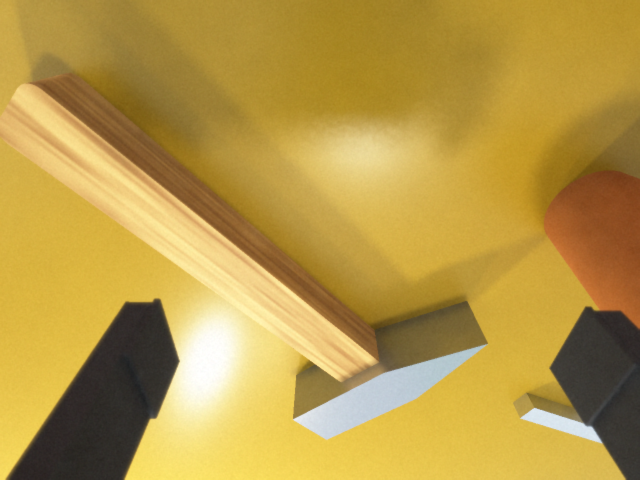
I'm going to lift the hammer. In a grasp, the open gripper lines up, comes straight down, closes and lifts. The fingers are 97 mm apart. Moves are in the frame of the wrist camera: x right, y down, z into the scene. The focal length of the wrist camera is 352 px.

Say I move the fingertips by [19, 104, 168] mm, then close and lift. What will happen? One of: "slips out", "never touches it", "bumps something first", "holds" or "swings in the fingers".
slips out
